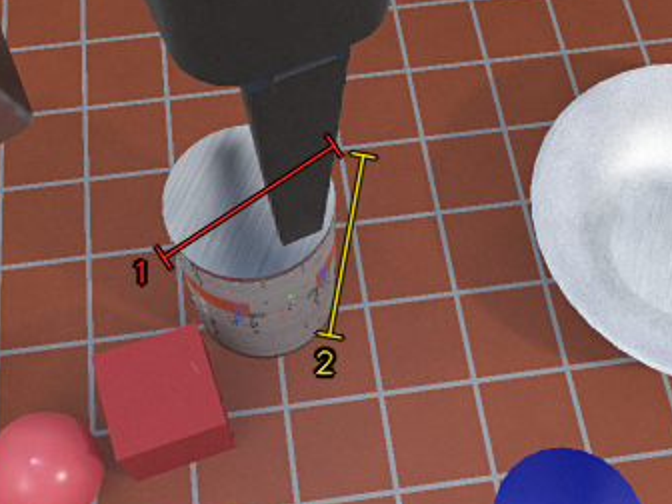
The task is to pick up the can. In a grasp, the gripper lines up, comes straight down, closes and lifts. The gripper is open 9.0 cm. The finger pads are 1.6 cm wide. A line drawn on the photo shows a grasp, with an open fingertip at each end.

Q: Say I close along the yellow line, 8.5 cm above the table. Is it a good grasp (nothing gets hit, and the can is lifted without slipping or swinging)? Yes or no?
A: No
